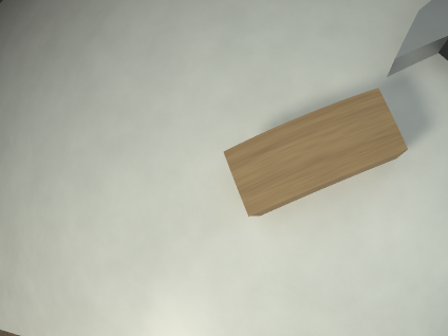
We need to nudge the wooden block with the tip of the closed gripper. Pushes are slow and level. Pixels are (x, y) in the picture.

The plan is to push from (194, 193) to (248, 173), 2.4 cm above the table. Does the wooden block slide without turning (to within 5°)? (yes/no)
yes
